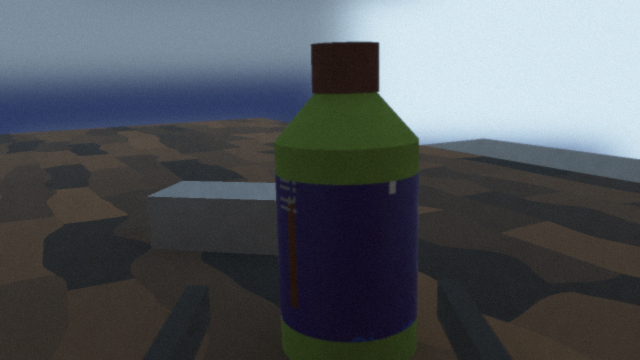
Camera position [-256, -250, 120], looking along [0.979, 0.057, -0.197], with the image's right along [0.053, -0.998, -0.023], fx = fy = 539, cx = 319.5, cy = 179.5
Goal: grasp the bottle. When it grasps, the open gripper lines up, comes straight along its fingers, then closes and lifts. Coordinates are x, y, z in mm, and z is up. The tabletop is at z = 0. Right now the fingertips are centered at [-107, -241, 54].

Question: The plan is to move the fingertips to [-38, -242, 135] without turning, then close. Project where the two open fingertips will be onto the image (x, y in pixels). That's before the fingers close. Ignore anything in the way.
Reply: [242, 33] and [414, 29]

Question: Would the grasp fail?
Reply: Yes.

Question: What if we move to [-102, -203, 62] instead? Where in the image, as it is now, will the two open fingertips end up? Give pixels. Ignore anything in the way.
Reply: [87, 270] and [306, 265]

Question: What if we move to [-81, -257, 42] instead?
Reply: [275, 304] and [469, 299]

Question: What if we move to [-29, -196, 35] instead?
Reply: [157, 269] and [305, 265]
